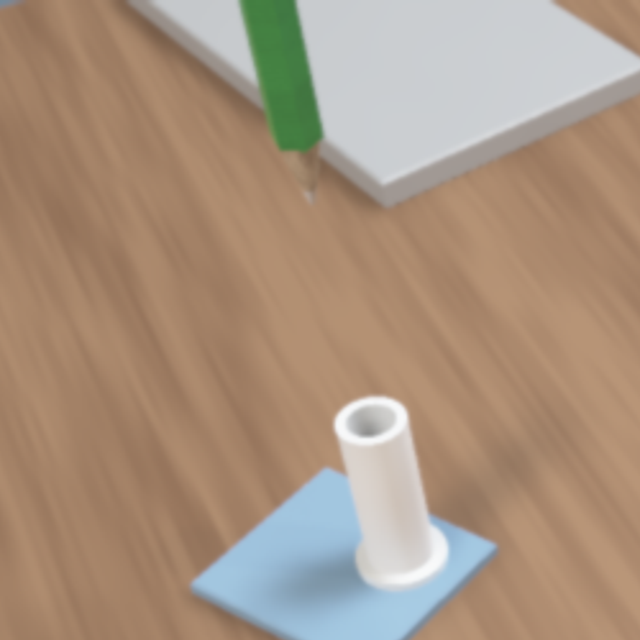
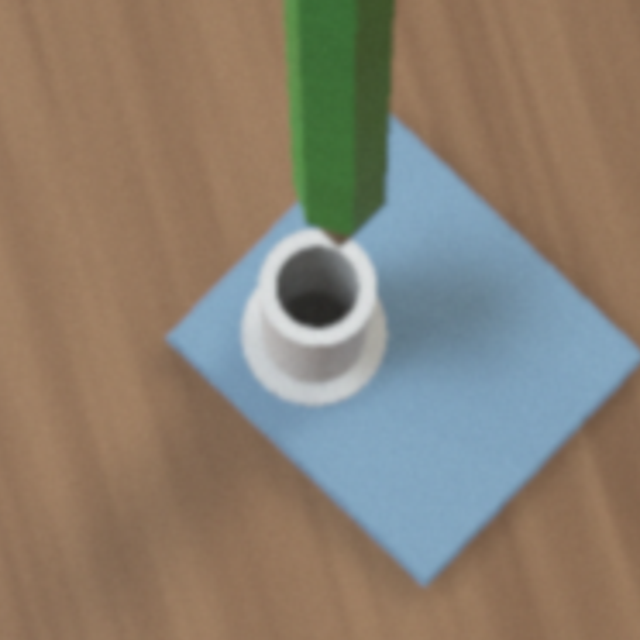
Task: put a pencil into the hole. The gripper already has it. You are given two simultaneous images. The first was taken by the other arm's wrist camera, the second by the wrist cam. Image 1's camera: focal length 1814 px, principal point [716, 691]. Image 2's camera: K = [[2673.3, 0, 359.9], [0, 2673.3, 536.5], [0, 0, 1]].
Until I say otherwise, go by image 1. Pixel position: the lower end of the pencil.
[312, 203]
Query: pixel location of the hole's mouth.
[371, 420]
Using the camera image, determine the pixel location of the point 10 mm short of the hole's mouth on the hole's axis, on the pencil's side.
[358, 367]
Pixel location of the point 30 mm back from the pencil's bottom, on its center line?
[269, 12]
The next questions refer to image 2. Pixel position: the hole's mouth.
[317, 287]
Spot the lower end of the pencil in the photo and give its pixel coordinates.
[339, 244]
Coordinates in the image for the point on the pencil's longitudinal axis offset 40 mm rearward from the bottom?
[338, 33]
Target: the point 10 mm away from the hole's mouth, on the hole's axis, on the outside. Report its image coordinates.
[318, 268]
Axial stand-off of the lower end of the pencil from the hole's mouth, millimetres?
36 mm
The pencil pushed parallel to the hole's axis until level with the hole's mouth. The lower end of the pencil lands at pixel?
[331, 317]
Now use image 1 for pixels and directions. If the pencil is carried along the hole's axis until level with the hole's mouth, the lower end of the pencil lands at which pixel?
[361, 410]
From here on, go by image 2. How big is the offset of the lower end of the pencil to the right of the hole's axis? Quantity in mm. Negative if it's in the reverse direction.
+1
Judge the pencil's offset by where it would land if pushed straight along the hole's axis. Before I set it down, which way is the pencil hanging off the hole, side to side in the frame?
Right
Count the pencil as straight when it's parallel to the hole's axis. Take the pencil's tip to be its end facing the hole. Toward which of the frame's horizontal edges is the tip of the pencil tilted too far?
Toward the bottom edge
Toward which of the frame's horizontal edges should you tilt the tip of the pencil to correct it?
Toward the top edge
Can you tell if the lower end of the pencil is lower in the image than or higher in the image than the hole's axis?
Lower
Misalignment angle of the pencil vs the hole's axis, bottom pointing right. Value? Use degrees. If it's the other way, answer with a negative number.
+1
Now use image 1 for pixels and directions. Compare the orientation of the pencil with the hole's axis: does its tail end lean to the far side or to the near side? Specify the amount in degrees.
Near side, 9°
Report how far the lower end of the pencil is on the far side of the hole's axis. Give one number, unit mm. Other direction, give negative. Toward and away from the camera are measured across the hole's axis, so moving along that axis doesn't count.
+3
